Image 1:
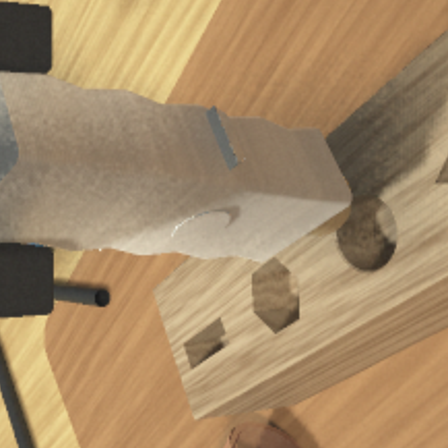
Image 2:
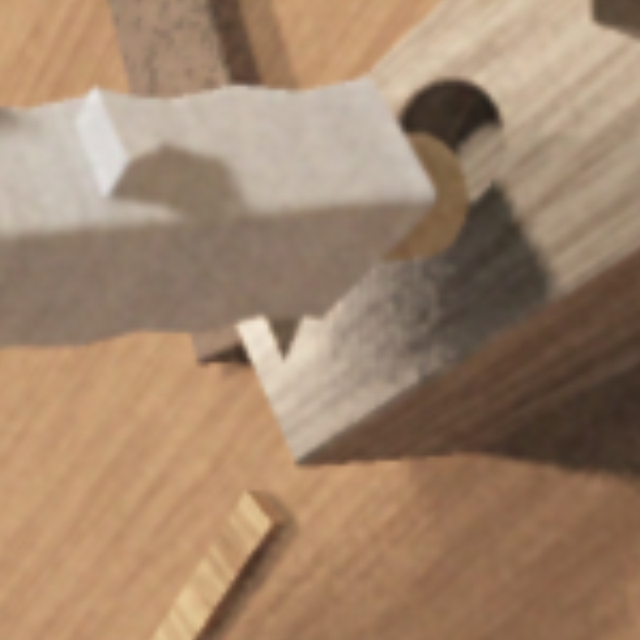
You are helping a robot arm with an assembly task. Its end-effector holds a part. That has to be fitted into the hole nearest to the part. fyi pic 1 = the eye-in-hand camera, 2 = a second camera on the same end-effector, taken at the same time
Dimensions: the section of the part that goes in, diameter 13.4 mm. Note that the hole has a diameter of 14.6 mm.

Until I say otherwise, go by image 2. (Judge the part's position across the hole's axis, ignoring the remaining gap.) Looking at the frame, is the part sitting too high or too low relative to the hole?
Too low

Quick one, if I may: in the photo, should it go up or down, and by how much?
Up, 5.6 mm

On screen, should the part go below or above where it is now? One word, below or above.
above

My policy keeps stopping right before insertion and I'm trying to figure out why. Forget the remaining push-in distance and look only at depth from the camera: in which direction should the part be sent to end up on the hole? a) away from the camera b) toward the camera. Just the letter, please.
a

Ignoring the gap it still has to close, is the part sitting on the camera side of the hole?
Yes

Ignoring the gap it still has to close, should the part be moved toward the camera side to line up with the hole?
No

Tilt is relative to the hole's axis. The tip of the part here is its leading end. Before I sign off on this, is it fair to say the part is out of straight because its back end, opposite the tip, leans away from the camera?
Yes

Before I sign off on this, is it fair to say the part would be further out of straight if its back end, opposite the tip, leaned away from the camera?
Yes

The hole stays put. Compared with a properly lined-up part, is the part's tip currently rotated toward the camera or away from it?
The tip is rotated 8° toward the camera.

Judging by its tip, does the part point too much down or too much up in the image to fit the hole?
up

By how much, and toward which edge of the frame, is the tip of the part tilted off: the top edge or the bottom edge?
6° toward the top edge

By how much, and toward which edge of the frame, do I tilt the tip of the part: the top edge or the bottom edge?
6° toward the bottom edge
